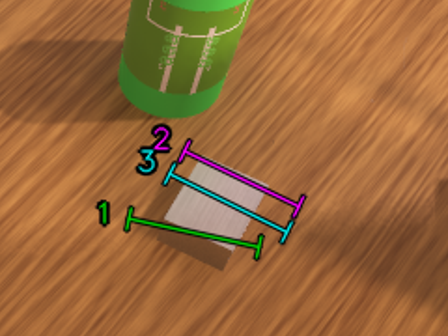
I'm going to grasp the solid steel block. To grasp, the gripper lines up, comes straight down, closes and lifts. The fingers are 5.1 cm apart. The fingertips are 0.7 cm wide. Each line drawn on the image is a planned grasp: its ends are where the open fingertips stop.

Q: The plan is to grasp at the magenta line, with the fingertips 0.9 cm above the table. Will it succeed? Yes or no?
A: No
